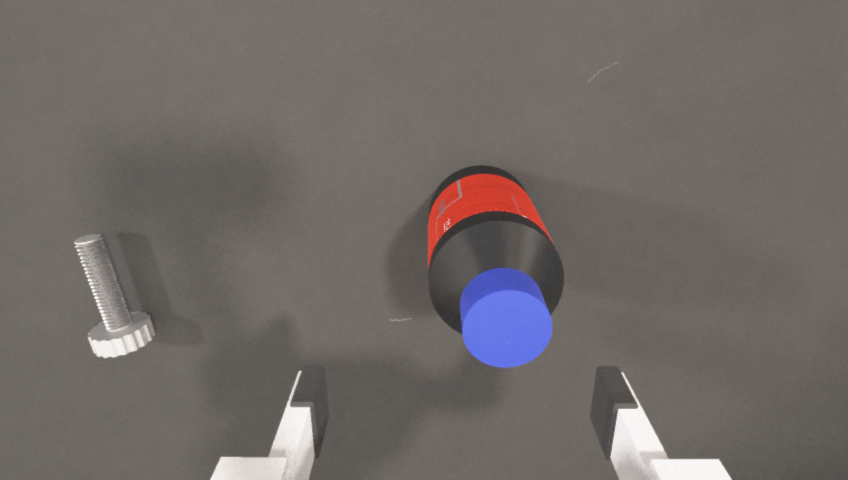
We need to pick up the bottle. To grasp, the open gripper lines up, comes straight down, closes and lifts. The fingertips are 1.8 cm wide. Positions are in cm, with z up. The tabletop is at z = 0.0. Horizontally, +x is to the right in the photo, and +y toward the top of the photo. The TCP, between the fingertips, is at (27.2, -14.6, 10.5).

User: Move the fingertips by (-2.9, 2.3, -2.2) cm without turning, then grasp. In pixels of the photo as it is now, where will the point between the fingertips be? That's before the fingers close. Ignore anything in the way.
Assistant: (375, 296)

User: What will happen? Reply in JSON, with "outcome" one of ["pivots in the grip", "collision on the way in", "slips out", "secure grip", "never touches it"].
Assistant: {"outcome": "collision on the way in"}

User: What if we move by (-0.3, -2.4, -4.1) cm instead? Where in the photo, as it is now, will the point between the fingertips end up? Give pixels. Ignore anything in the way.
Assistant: (445, 376)

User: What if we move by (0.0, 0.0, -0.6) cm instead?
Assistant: (458, 379)

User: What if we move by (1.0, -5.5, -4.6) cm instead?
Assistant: (475, 427)

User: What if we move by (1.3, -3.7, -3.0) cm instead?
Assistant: (486, 420)

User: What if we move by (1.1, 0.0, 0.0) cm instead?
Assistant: (493, 392)

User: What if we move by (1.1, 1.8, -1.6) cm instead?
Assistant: (491, 317)

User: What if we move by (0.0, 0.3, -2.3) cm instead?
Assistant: (456, 345)
